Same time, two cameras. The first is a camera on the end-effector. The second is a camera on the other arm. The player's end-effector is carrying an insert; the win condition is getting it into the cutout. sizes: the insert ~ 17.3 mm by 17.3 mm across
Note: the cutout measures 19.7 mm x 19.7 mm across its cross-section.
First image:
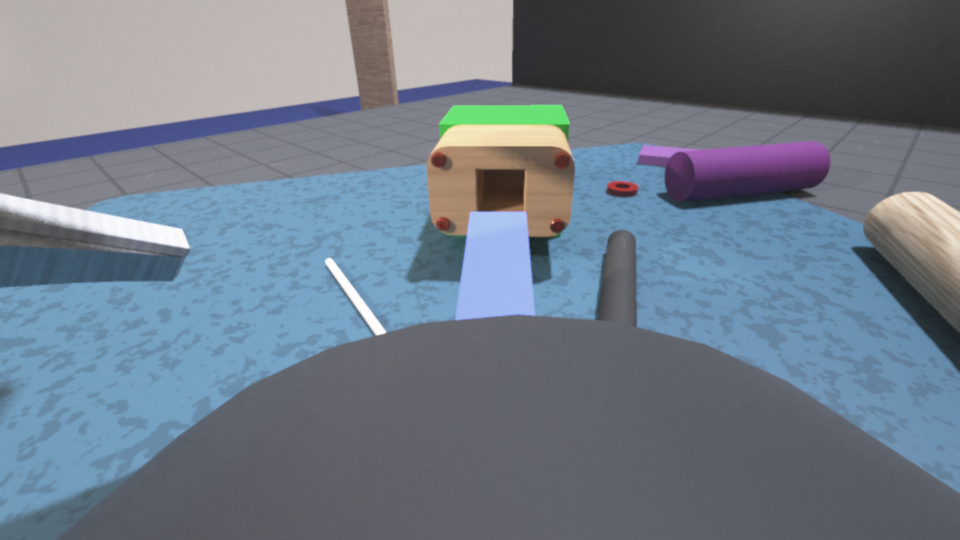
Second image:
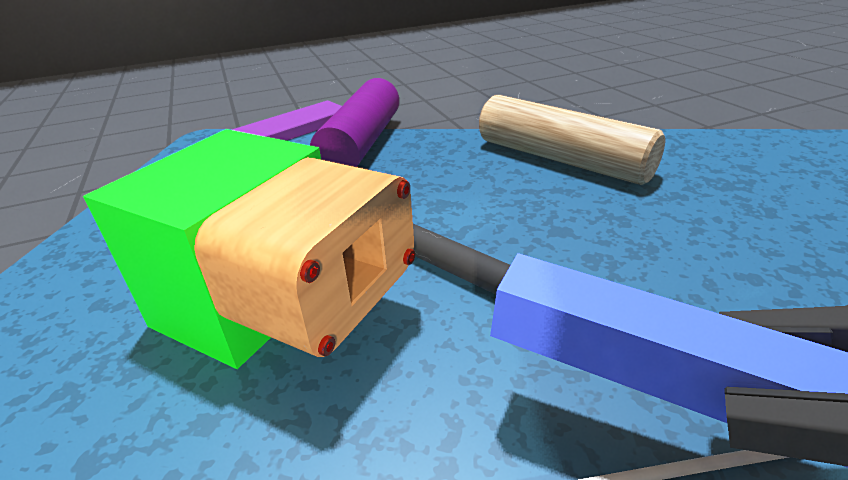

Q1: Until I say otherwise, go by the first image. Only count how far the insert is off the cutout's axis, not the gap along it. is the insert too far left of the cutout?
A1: no

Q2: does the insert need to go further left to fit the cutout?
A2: yes

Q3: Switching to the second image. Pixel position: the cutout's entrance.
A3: (366,261)

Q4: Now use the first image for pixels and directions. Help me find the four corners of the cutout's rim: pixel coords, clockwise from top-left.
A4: (476,170), (525,170), (523,215), (477,215)

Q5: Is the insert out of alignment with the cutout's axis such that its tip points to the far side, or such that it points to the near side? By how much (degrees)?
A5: Near side, 4 deg

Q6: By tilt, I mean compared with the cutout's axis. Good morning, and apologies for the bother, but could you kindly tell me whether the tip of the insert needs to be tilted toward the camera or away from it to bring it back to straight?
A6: Away

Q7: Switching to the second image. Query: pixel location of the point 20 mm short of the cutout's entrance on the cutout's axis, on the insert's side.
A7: (421,278)

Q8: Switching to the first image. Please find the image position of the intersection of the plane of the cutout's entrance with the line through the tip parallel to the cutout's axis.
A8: (503,188)

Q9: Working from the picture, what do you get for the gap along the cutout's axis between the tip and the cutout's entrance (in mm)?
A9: 45.9 mm

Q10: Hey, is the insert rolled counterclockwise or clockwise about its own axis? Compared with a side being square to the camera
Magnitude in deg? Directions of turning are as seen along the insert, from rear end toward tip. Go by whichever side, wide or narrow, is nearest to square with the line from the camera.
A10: Counterclockwise, 1 deg

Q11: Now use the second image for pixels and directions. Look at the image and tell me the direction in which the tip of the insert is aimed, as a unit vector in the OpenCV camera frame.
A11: [-0.90, -0.28, 0.34]

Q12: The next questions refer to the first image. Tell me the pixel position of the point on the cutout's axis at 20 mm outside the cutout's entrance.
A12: (498,212)

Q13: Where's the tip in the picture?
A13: (498,236)

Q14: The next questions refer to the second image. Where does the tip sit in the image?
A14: (504,294)

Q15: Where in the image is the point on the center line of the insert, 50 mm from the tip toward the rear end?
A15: (698,359)

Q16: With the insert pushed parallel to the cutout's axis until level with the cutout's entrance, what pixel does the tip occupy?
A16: (367,253)

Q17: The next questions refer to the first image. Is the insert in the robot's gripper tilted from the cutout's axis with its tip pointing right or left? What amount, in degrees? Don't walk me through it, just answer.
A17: Left, 3 deg

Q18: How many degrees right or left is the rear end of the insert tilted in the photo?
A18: 3° right.

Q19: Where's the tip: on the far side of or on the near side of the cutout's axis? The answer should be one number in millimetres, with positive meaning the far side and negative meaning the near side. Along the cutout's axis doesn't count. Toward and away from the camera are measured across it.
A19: -2.5

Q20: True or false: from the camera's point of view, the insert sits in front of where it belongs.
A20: True

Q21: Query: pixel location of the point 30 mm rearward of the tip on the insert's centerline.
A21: (496,292)

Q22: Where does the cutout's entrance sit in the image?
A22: (500,193)

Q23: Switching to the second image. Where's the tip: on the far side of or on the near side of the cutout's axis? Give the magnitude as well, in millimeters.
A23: Near side, 0.7 mm

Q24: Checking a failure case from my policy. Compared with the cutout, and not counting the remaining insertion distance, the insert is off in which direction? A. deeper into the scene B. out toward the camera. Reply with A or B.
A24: B
